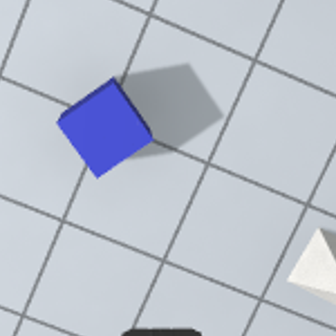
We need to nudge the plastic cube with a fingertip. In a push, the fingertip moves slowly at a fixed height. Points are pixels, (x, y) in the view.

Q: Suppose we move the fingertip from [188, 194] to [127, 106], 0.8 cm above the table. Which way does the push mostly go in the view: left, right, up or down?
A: up

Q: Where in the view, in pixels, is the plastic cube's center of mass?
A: [105, 125]

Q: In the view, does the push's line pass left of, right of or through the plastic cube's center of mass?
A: Right of it

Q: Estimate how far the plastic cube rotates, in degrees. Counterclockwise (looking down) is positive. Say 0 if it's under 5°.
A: 35
